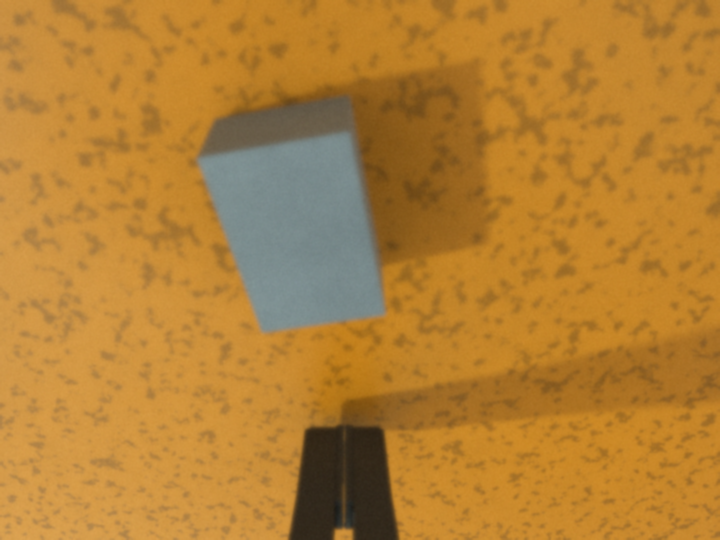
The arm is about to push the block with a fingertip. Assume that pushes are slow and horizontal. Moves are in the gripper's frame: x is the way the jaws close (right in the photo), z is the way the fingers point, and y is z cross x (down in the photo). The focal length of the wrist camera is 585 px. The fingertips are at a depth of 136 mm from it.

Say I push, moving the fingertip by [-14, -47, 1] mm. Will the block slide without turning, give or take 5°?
No

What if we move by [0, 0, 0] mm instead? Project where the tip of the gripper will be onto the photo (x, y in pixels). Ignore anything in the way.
[344, 439]

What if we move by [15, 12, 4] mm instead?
[405, 455]
